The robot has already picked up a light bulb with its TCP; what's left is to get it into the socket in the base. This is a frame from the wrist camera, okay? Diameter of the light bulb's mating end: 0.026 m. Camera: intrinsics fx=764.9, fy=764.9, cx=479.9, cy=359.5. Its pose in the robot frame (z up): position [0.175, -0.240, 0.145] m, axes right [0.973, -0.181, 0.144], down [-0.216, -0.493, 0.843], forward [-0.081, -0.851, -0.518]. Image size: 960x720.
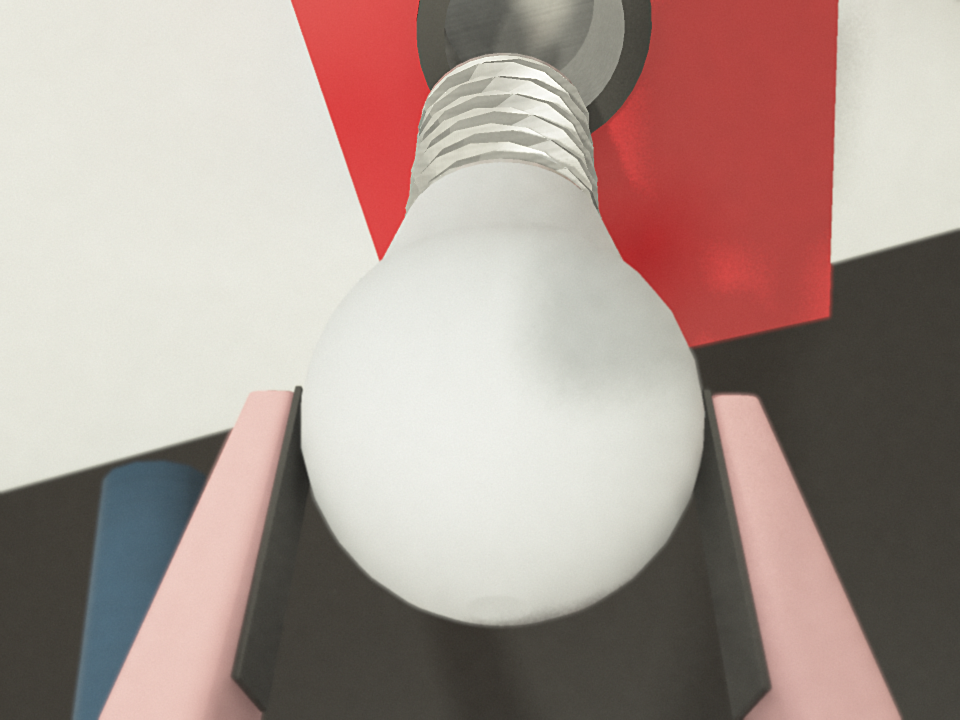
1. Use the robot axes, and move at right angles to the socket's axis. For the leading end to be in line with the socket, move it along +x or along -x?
+x
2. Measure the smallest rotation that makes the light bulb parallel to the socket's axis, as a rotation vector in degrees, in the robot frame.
[-16, 7, -3]
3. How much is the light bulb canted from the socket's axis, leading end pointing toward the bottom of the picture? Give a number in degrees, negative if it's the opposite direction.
-17.3
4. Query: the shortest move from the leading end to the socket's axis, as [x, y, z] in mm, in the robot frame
[7.5, 9.1, -4.3]
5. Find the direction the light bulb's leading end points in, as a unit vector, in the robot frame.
[0.14, -0.16, -0.98]
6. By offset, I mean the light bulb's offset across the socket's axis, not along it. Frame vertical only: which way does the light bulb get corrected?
Toward the top
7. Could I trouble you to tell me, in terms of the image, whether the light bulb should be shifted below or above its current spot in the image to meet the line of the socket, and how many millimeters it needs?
Above, 12 mm
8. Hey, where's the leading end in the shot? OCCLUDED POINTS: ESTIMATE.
[503, 128]
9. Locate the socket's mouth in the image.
[534, 36]
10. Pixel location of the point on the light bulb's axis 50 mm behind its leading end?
[501, 395]
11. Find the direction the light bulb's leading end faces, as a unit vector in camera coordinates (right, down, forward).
[0.02, -0.77, 0.63]
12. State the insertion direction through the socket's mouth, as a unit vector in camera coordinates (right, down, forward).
[-0.05, -0.55, 0.83]
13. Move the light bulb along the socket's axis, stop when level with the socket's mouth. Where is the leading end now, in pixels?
[500, 114]
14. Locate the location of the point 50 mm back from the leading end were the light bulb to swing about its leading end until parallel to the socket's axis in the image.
[544, 283]
